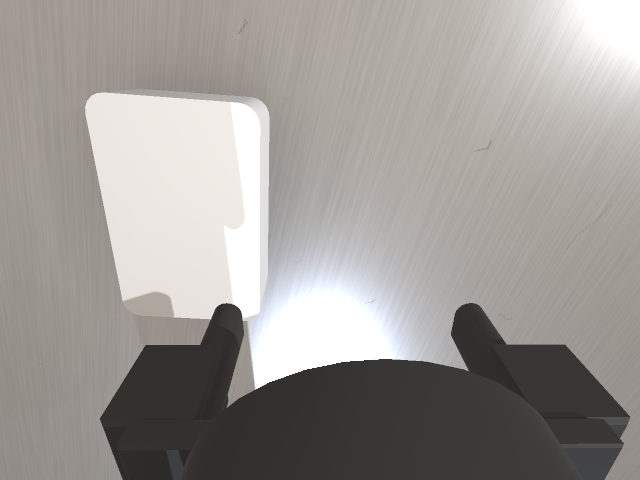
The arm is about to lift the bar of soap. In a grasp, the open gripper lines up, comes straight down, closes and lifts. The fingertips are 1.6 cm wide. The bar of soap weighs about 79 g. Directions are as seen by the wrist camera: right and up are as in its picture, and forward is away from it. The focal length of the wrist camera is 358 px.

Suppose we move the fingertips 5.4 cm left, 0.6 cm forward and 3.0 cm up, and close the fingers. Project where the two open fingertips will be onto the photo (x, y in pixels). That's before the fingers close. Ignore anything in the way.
(86, 225) and (283, 226)

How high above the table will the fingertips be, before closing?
2.6 cm

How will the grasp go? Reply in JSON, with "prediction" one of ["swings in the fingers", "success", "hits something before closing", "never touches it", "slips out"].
{"prediction": "never touches it"}

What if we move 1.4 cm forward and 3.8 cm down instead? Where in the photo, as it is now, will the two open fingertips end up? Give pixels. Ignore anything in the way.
(252, 418) and (437, 418)
